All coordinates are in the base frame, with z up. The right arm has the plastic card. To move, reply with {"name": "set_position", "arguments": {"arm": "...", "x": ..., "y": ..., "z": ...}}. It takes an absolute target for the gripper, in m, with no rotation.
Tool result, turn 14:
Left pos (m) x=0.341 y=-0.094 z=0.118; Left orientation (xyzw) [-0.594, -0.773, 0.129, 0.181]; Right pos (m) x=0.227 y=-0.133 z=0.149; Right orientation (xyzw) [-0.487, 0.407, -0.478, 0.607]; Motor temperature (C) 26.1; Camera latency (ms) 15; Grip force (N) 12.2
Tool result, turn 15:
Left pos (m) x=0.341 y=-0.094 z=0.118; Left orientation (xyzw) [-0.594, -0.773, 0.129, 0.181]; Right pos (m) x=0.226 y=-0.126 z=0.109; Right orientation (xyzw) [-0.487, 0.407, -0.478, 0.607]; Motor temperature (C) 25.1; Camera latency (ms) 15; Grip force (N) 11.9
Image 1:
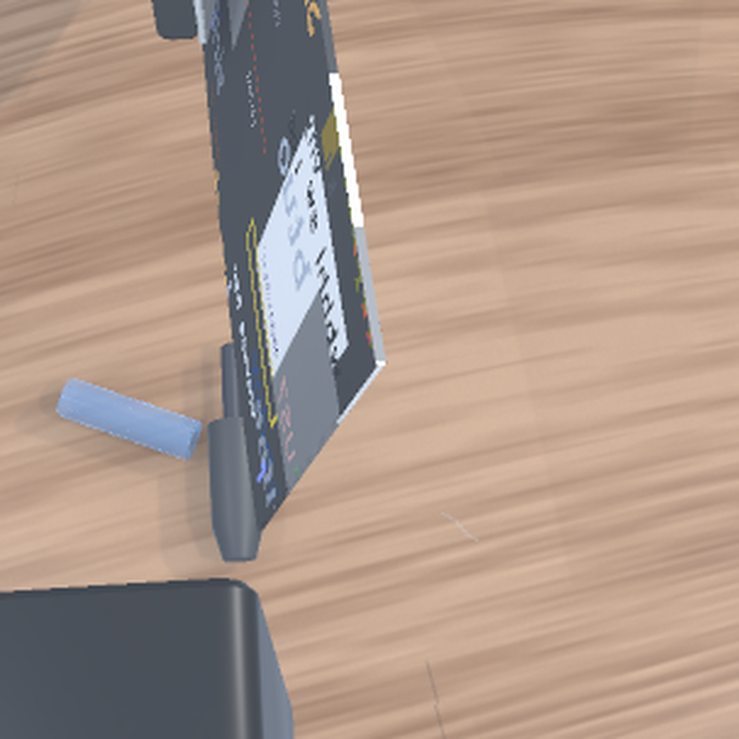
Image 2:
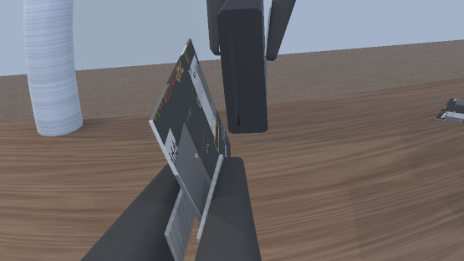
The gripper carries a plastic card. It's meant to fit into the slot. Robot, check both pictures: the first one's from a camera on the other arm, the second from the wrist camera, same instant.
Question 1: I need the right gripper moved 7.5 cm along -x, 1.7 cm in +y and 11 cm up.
{"name": "set_position", "arguments": {"arm": "right", "x": 0.151, "y": -0.109, "z": 0.219}}
